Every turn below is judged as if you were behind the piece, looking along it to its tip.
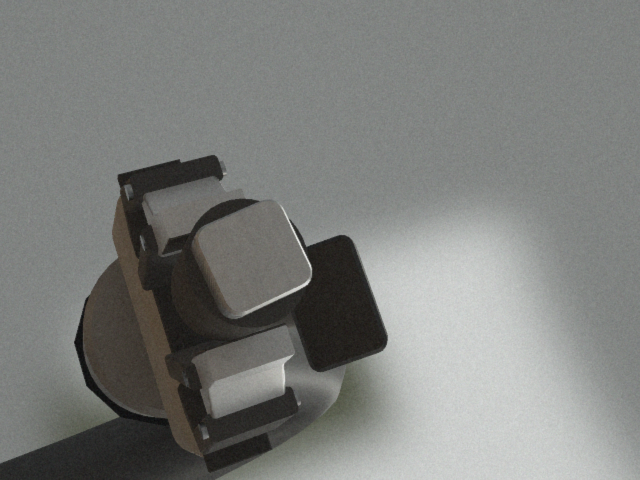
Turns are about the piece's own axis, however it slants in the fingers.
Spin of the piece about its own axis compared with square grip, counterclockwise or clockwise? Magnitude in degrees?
clockwise, 7.6°

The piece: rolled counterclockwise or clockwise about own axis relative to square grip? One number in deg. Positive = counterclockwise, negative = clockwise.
-7.6
